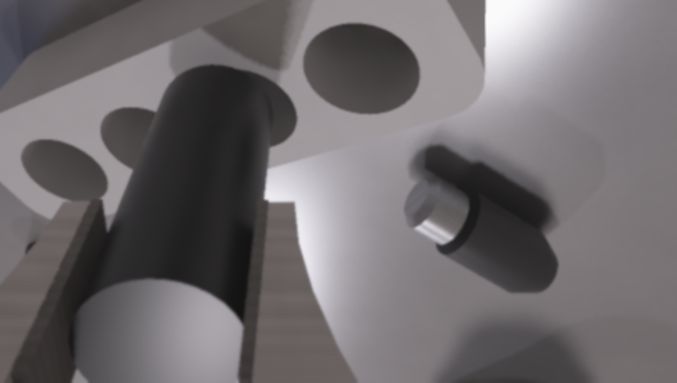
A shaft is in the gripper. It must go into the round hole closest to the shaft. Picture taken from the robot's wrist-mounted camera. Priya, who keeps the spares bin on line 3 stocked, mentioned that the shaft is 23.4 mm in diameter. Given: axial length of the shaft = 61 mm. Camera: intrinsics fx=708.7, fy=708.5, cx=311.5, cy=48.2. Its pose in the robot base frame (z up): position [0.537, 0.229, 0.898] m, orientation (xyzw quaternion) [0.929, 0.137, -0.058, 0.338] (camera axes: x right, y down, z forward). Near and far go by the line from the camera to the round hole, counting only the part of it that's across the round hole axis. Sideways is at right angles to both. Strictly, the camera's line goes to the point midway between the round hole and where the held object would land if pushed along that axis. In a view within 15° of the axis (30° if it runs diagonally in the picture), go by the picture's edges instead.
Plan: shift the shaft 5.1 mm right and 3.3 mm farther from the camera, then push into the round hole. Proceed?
Not yet. Tilt the shaft's rear end 5.6 degrees left and 17.3 degrees farther from the camera, pivoting on its leading end. Then make that move, and push it straight in.
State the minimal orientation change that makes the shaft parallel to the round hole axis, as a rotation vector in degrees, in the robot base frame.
[16, -8, 0]
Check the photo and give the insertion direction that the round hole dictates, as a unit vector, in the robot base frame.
[0.00, 0.00, -1.00]
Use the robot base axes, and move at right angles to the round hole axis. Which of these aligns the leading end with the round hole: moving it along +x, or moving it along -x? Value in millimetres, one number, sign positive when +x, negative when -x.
4.7
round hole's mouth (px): (244, 110)
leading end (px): (216, 115)
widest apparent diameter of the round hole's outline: 108 px
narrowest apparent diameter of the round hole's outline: 74 px
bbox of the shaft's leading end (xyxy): [159, 64, 272, 162]
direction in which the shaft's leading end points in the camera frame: [0.00, -0.42, 0.91]
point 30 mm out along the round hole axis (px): (200, 219)
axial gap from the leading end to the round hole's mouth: 7.3 mm
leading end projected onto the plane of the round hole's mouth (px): (226, 91)
